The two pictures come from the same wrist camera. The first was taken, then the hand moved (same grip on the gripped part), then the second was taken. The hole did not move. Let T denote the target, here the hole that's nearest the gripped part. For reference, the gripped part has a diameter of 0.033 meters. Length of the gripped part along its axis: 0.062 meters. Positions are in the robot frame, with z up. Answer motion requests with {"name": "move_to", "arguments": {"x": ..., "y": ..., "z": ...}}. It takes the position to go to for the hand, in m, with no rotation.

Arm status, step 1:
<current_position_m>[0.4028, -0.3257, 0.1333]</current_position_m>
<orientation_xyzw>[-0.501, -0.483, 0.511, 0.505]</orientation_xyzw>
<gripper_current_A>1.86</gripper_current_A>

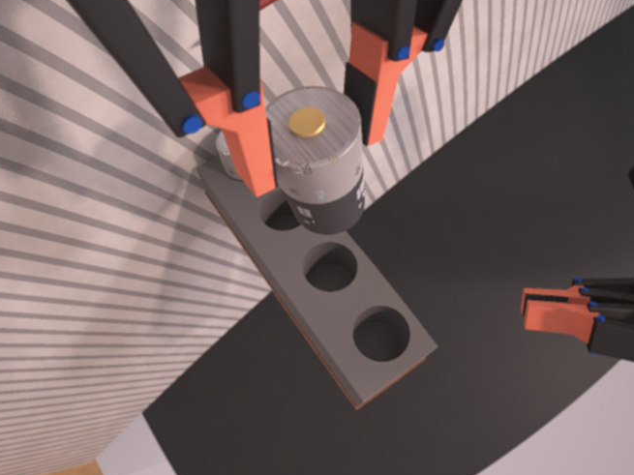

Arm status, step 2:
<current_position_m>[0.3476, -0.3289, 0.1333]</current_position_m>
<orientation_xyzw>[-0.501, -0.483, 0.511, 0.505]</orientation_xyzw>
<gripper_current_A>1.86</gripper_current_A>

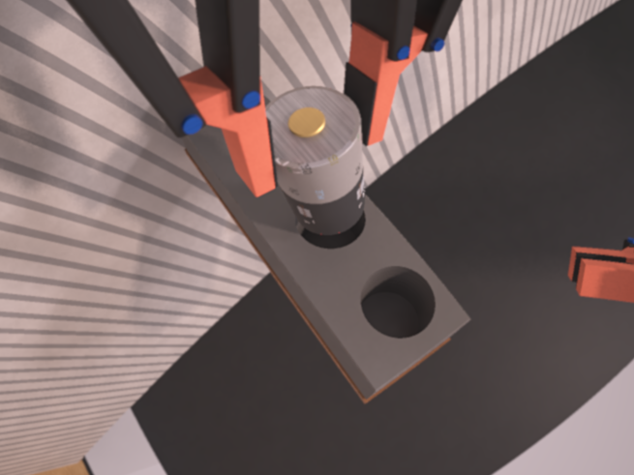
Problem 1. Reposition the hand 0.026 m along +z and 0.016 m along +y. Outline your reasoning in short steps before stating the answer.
Now at [0.3476, -0.3289, 0.1333]
Move by [0.0000, 0.0160, 0.0260]
x: 0.3476 + 0.0000 = 0.3476
y: -0.3289 + 0.0160 = -0.3129
z: 0.1333 + 0.0260 = 0.1593
=> {"name": "move_to", "arguments": {"x": 0.3476, "y": -0.3129, "z": 0.1593}}
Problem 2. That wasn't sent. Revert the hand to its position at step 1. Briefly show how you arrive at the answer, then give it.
Now at [0.3476, -0.3289, 0.1333]
Move by [0.0552, 0.0032, 0.0000]
x: 0.3476 + 0.0552 = 0.4028
y: -0.3289 + 0.0032 = -0.3257
z: 0.1333 + 0.0000 = 0.1333
=> {"name": "move_to", "arguments": {"x": 0.4028, "y": -0.3257, "z": 0.1333}}
